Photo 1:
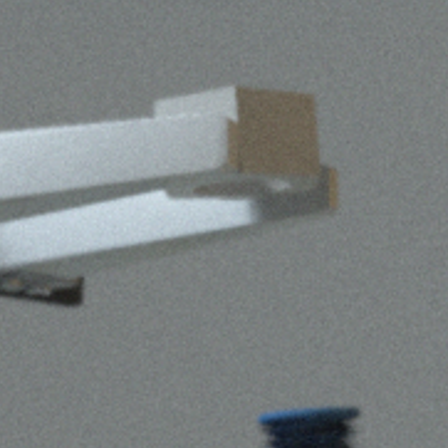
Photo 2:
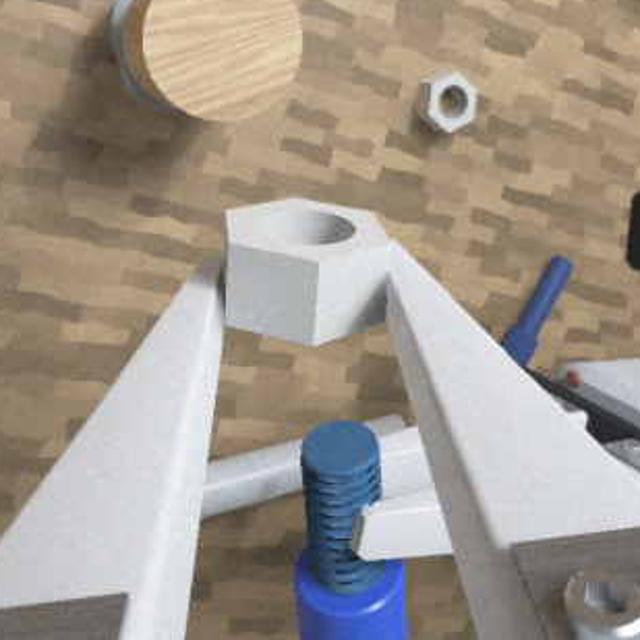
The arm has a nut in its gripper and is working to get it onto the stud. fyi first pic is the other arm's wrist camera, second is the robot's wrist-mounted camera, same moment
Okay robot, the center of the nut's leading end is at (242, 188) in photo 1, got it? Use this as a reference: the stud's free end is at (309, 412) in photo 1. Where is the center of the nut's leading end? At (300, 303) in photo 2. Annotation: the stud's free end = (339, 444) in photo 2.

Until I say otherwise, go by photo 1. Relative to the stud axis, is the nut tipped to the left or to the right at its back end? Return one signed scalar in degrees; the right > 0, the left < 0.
-1
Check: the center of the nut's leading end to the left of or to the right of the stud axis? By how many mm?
8.6 mm left
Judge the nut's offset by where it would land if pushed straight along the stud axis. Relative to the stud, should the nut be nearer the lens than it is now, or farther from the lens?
Nearer
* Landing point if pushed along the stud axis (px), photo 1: (253, 421)
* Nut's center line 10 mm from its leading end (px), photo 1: (237, 129)
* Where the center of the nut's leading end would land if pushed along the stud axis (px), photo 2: (316, 501)
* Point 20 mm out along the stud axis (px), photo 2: (333, 354)
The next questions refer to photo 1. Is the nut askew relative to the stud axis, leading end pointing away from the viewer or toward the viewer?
Away
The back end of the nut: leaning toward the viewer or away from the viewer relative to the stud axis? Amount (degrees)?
9° toward
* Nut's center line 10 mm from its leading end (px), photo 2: (304, 247)
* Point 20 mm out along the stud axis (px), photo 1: (301, 281)
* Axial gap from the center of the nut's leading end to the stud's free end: 39.2 mm
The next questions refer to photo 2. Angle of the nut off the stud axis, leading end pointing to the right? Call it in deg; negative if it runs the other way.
-8
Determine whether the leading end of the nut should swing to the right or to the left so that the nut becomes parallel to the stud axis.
Right
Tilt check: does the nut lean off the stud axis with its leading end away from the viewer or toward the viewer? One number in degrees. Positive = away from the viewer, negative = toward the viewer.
-4
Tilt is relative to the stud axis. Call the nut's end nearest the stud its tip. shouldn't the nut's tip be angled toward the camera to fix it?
no
